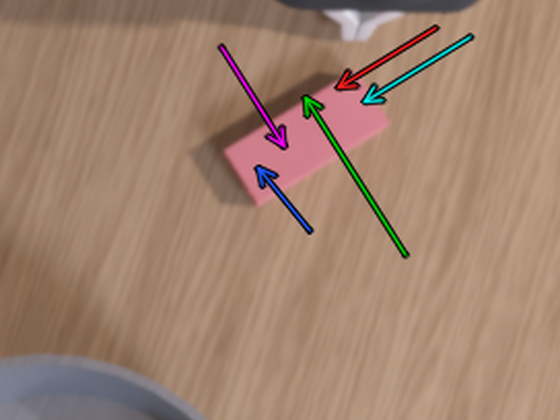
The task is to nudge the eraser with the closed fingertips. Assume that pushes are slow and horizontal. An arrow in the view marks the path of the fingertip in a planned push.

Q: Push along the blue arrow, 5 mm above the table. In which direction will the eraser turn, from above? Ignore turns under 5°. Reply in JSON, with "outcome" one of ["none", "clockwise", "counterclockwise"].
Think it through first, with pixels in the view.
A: The push goes from [309, 230] to [258, 168].
In the view, it goes mostly up.
The center of mass is at [306, 139].
The push's line passes left of the center of mass.
Pushing up, left of the center of mass, turns it clockwise.
Answer: {"outcome": "clockwise"}
